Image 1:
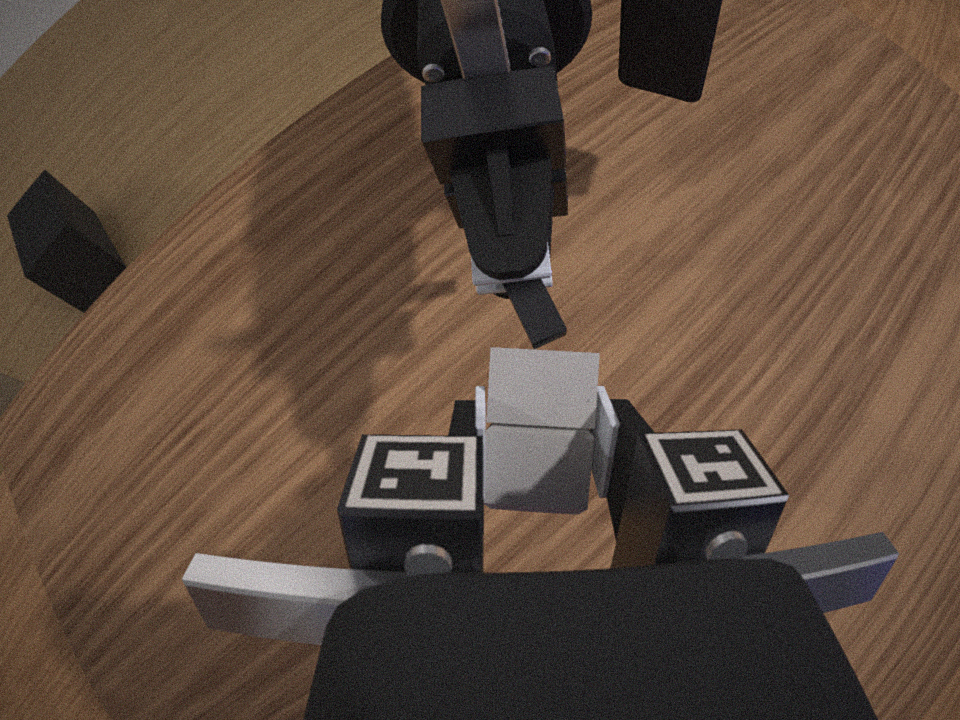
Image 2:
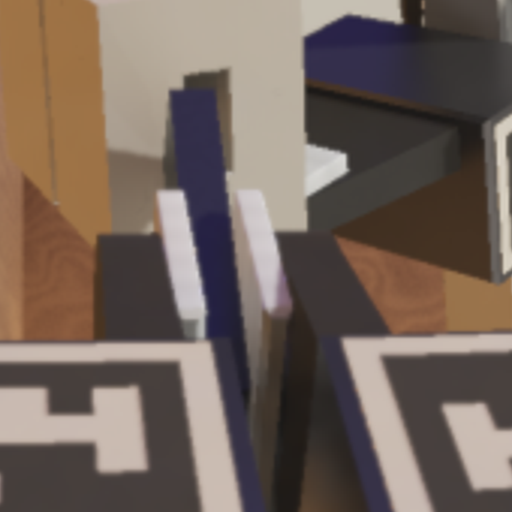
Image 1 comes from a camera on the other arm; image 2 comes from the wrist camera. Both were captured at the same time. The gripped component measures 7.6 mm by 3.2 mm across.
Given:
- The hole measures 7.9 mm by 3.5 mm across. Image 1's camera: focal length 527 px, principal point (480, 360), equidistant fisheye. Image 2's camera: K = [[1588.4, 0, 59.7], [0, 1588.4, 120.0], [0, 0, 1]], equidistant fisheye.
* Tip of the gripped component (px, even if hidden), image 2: (187, 123)
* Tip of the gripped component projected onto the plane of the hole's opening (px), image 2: (177, 115)
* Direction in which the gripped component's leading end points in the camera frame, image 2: [-0.02, -0.71, 0.70]
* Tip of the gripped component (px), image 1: (550, 340)
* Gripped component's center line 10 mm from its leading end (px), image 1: (530, 298)

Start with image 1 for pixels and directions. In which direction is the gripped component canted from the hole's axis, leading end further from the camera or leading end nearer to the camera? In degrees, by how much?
Nearer, 18°
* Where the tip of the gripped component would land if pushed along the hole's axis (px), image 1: (550, 350)
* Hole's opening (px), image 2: (207, 125)

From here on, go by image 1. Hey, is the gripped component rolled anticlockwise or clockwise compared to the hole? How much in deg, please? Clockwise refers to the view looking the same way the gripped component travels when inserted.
0°

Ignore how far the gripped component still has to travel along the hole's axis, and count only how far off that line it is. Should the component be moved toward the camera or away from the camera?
toward the camera

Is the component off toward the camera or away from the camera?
away from the camera
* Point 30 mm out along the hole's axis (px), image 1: (551, 201)
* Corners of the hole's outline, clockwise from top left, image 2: (182, 76), (227, 69), (231, 172), (187, 180)
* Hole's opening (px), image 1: (544, 350)

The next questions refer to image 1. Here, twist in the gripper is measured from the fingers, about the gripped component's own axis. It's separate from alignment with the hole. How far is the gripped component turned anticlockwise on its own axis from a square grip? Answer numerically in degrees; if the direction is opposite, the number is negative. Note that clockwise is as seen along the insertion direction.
0
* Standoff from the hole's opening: 2 mm

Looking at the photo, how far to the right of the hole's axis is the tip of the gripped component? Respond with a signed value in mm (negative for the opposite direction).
+1

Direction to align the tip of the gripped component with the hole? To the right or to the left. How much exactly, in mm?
Left, 1 mm

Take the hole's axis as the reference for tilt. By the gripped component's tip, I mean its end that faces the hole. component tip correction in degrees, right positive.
-28

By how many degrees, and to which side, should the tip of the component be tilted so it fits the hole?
28° to the left

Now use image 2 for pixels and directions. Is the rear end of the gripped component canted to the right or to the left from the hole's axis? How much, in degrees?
Left, 14°

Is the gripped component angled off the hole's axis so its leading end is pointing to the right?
Yes
